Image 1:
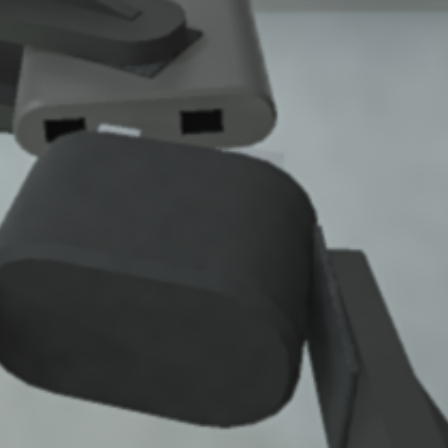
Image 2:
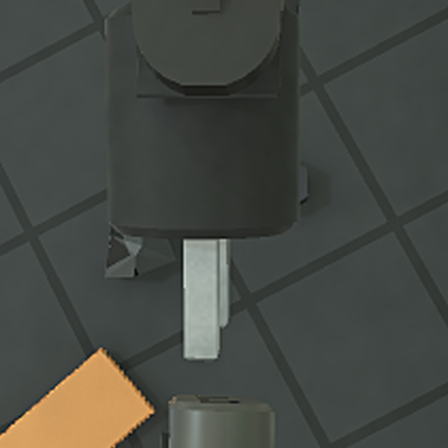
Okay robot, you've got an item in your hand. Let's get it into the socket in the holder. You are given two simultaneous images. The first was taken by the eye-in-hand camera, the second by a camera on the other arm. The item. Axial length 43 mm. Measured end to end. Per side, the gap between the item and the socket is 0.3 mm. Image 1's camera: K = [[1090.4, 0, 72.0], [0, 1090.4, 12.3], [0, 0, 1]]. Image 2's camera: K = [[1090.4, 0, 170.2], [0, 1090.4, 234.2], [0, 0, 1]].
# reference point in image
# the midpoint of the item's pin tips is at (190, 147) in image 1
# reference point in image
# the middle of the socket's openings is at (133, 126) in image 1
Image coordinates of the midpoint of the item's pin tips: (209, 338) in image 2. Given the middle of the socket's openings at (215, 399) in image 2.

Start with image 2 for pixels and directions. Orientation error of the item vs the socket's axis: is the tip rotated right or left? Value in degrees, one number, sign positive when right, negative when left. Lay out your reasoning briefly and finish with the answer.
Tip at (209, 338)
30 mm back along its center line: (207, 117)
If it were straight, that would be at (214, 123)
The difference has a component of 6.4 px left
At about 7.32 px/mm, that's 6.4 / 7.32 = 0.9 mm
Its rear end leans asin(0.9 / 30) = 2° that way, so its tip points right
Final answer: +2

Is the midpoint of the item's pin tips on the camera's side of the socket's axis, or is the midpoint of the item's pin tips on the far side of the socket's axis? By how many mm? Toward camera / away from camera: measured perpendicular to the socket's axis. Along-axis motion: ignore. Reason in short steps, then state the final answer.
Image 2: tip at (209, 338), socket at (215, 399)
Image 1: tip at (190, 147), socket at (133, 126)
Let g be the gap along the axis, d the offset away from image 2's camera, and s the offset to the right in image 2
s ≈ -1.1 mm
In image 2 it looks 8.2 mm out along the axis: 1.0 g + 0.02 d = 8.2
In image 1 it looks 8.7 mm across the axis (right is positive): 1.0 d + 0.02 s = 8.7
Solving: g = 8.0 mm, d = 8.7 mm
Final answer: 8.7 mm to the far side

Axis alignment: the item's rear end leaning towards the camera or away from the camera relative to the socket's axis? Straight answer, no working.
Towards

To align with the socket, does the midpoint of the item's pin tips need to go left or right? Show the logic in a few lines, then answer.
Tip at (209, 338), socket at (215, 399)
Gap along the axis ≈ 7.9 mm
Pushed straight in, it lands at (207, 397)
Its miss has a component of 8.2 px left
Scale that way ≈ 7.6 px/mm
Offset = 8.2 / 7.6 = 1.1 mm
Final answer: Right

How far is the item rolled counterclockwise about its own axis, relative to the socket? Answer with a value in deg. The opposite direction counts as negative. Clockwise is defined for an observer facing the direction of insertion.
-6
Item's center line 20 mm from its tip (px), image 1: (164, 226)
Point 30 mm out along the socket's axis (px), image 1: (136, 248)
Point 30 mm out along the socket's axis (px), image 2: (221, 167)
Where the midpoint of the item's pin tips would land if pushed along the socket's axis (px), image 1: (187, 119)
